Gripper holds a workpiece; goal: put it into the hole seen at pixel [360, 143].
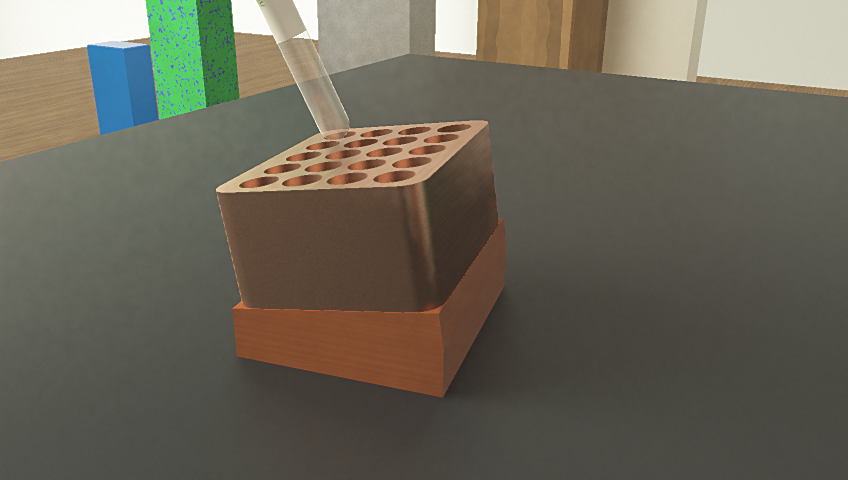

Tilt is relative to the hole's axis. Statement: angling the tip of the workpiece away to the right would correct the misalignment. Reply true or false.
false
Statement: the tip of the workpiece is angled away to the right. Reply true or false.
true
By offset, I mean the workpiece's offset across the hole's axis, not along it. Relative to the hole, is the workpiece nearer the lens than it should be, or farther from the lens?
Farther
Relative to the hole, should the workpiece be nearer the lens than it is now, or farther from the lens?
Nearer
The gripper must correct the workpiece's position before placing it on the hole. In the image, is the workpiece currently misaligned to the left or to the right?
To the left
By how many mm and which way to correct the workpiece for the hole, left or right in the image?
9.3 mm right
